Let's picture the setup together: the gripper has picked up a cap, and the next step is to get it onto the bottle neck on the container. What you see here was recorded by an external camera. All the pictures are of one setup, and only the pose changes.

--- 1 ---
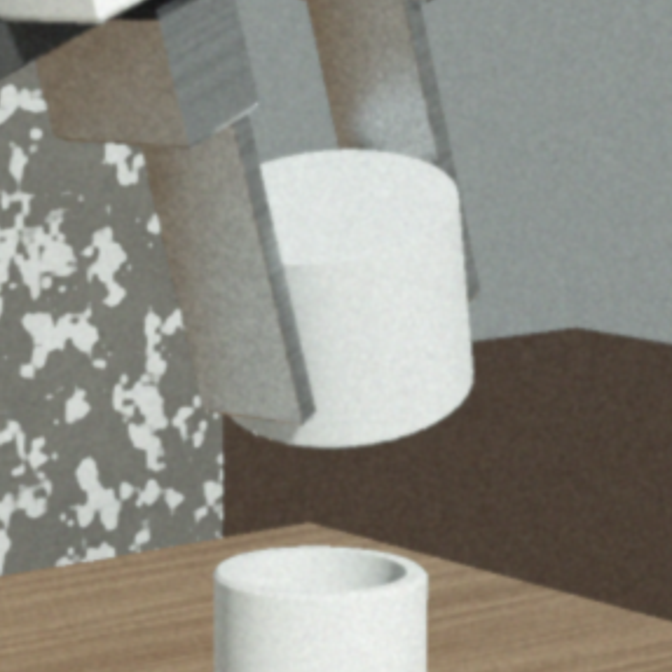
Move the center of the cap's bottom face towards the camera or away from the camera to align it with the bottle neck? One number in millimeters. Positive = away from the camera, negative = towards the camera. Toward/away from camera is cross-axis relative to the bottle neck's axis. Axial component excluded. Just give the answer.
-4.9
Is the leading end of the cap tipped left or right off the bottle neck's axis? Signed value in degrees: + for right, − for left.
5
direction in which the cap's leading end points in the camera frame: [0.12, 0.91, 0.39]
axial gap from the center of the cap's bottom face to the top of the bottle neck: 23.4 mm

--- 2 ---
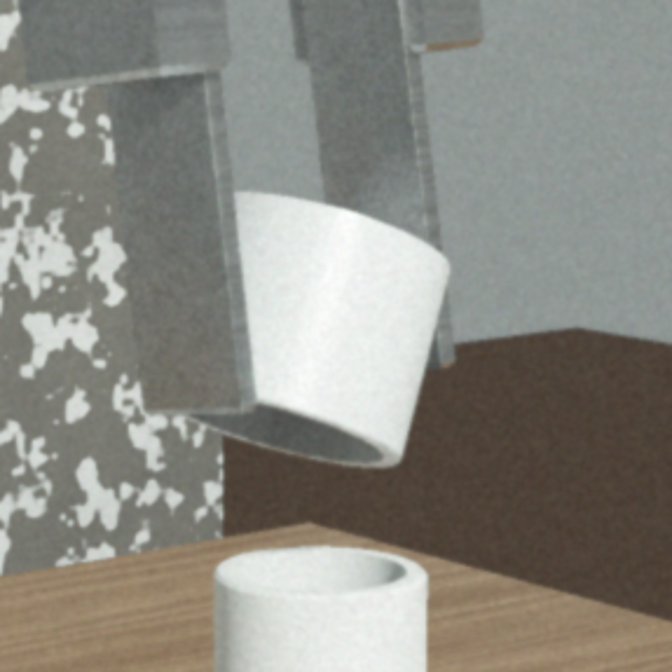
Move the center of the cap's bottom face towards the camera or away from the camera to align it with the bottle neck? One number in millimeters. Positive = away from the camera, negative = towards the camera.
4.5
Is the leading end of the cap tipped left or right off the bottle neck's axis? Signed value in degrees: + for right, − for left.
-15
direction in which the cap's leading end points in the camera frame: [-0.28, 0.93, -0.25]
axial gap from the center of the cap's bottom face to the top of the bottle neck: 19.4 mm

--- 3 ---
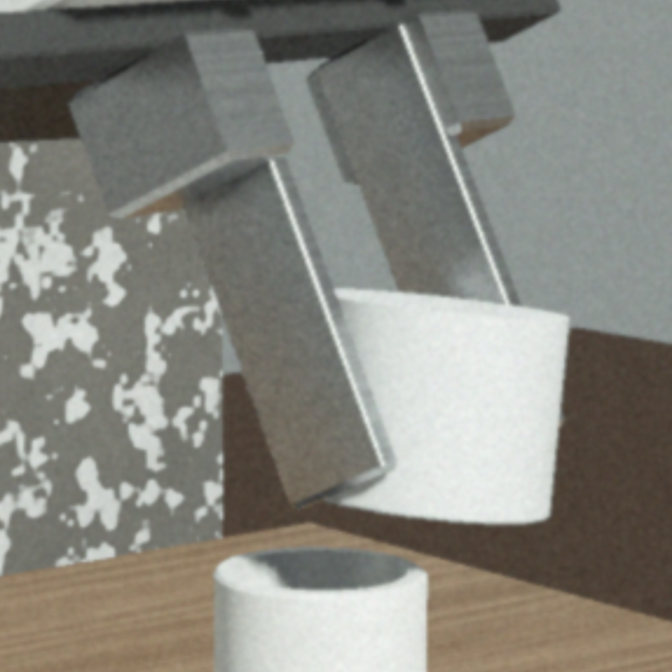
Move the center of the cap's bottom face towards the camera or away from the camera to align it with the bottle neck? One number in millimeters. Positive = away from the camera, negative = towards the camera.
-4.5
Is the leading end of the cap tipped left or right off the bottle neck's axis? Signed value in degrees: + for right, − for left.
-6
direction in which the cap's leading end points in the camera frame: [-0.10, 0.99, 0.00]
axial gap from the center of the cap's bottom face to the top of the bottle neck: 8.1 mm

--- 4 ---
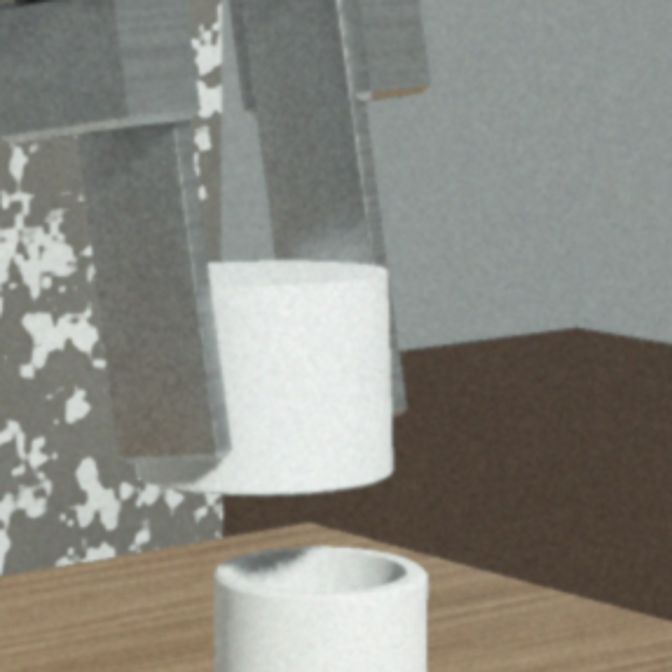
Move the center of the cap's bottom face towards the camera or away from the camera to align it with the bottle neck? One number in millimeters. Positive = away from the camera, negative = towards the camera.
0.7
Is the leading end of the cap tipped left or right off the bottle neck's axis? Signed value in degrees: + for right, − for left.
1
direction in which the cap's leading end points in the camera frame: [0.03, 1.00, 0.04]
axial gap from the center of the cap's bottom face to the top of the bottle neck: 12.7 mm
